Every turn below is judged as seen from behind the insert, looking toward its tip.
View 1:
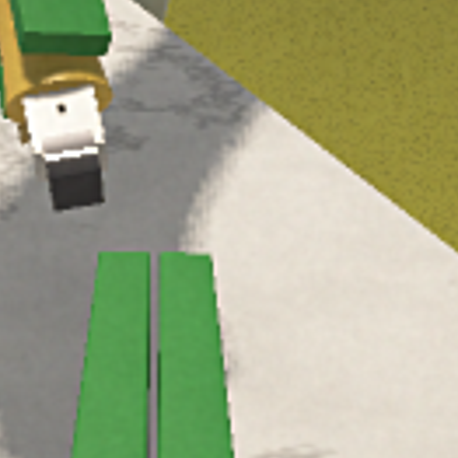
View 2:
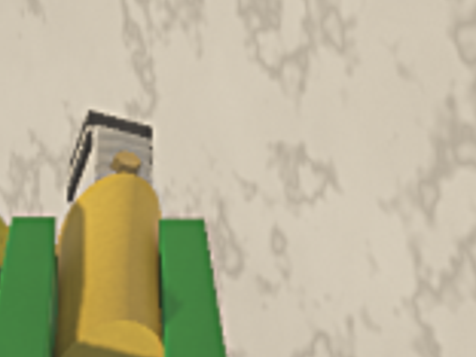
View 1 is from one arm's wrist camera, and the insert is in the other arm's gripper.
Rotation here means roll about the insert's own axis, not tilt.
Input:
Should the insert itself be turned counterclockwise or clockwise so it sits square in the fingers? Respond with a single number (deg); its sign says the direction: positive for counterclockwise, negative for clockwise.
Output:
+17
